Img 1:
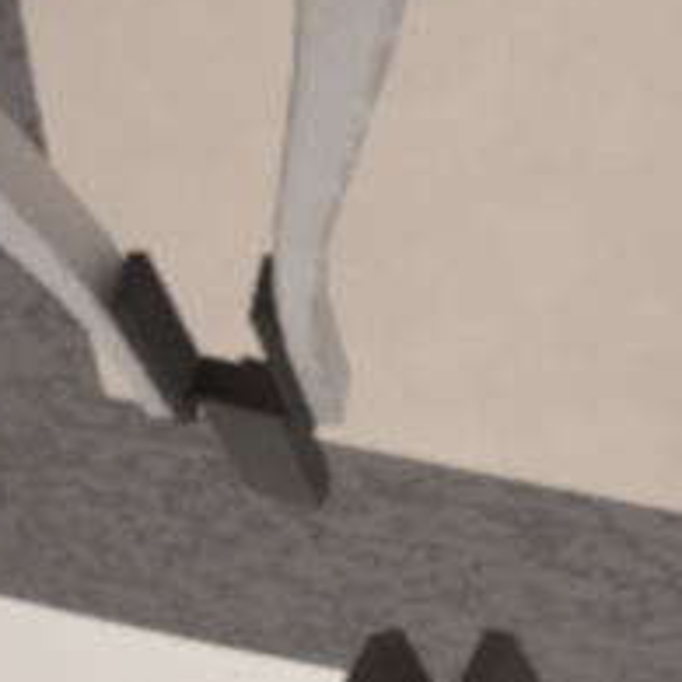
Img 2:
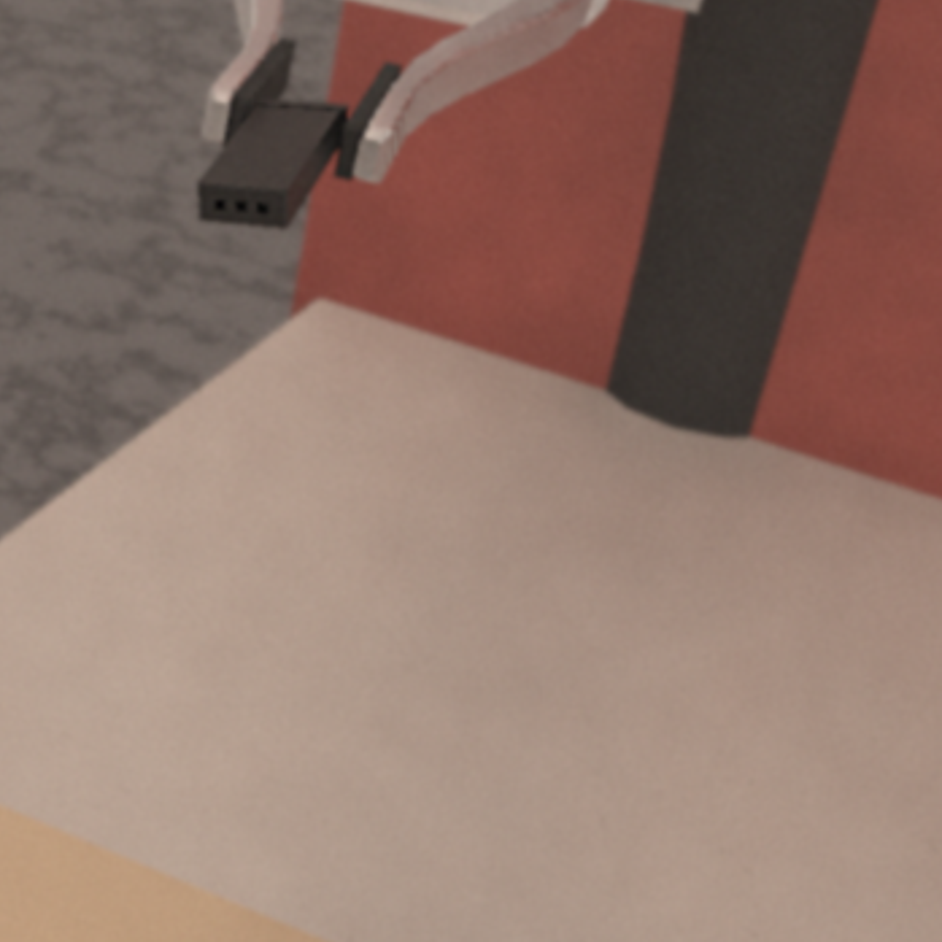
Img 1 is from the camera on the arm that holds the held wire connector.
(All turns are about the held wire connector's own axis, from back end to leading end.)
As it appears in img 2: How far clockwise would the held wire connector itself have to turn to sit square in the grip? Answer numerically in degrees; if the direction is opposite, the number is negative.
+11

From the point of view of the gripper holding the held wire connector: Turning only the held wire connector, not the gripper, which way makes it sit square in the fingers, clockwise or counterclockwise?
counterclockwise

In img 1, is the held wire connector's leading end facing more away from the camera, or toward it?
away
